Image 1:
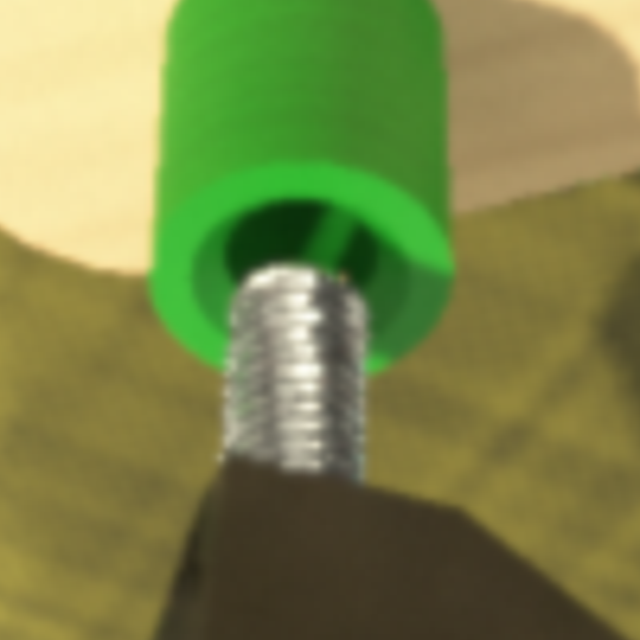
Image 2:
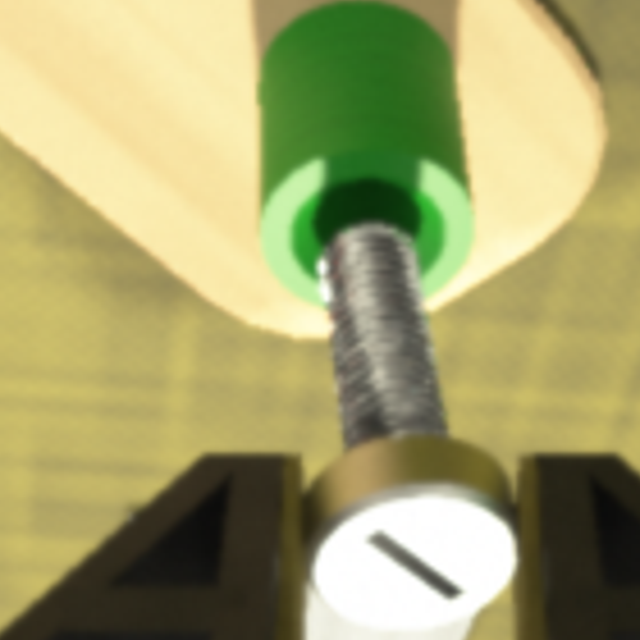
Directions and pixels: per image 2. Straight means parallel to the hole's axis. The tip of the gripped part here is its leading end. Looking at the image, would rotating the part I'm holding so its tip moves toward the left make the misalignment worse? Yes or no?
Yes
